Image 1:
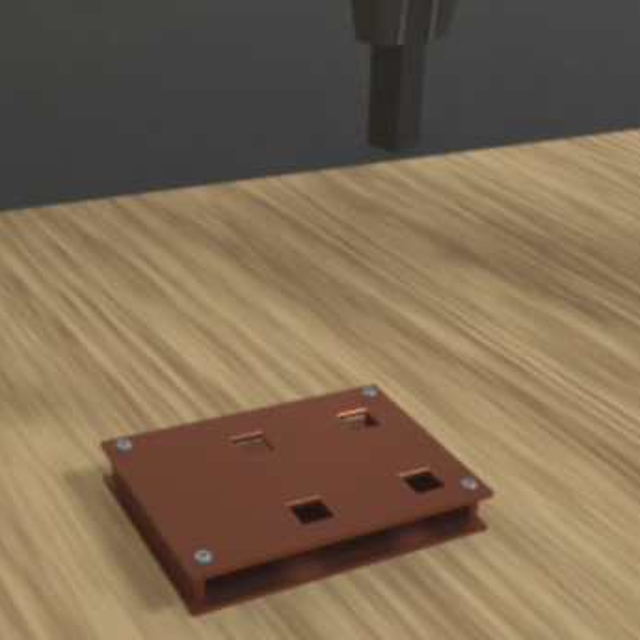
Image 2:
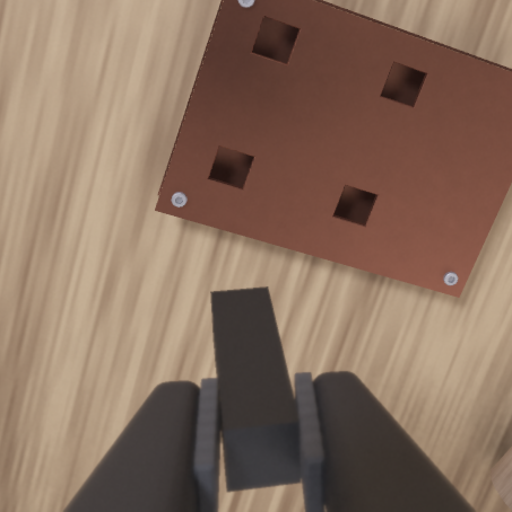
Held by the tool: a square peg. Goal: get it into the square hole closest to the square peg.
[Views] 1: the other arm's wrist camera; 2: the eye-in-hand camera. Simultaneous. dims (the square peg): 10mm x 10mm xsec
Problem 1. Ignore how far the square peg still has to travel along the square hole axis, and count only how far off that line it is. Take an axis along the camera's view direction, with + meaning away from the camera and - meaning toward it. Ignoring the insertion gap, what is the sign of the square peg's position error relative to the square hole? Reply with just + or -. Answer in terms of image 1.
-

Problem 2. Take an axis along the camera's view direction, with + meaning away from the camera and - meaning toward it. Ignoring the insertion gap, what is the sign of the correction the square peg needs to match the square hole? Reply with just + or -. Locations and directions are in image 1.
+

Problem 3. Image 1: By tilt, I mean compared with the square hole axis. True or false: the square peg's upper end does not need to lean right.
false

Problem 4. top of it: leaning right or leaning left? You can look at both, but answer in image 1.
left

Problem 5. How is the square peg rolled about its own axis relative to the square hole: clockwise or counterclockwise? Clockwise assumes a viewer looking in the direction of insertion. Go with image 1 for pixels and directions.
counterclockwise

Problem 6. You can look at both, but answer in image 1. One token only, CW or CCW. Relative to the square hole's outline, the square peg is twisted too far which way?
CCW

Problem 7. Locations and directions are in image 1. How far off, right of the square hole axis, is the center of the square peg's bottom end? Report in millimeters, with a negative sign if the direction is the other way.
+1.8

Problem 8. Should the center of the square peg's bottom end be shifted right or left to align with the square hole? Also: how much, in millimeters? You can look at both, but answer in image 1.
left, 1.8 mm

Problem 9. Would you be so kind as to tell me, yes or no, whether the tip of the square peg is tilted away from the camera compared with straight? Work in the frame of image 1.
Yes

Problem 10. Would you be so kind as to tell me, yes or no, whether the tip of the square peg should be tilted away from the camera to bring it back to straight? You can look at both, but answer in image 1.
No
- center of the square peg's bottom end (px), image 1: (393, 144)
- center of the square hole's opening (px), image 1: (359, 419)
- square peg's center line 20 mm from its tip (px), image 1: (397, 65)
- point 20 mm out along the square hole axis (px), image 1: (365, 363)
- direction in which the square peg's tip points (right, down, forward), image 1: [-0.03, 0.77, 0.64]
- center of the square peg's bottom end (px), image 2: (240, 314)
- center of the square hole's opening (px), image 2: (231, 168)
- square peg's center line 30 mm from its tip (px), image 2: (257, 423)
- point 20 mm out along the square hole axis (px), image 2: (232, 192)
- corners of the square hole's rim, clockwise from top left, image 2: (219, 146), (254, 157), (242, 189), (208, 179)
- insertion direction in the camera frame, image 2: [-0.12, -0.32, 0.94]
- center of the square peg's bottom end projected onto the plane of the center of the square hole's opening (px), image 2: (230, 160)
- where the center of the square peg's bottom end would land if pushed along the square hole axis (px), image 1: (365, 422)

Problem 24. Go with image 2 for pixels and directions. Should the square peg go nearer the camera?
No

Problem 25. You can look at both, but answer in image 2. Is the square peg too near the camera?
Yes
